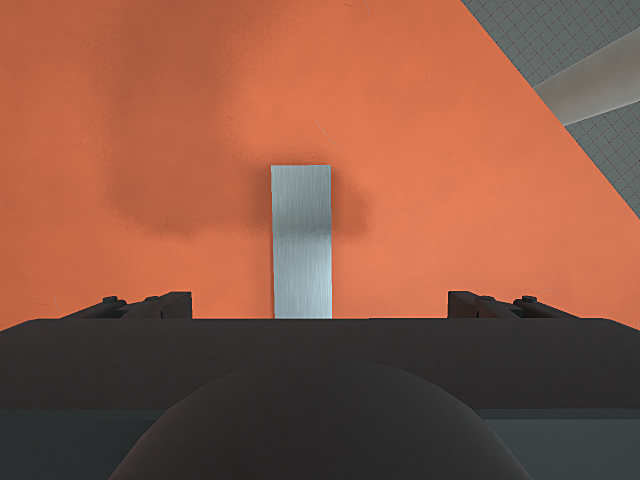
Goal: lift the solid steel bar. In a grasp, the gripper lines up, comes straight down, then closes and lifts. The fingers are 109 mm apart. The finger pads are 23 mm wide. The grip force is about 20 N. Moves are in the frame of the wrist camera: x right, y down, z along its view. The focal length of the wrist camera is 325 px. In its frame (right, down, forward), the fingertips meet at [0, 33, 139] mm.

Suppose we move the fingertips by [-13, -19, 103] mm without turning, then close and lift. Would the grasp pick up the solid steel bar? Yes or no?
Yes
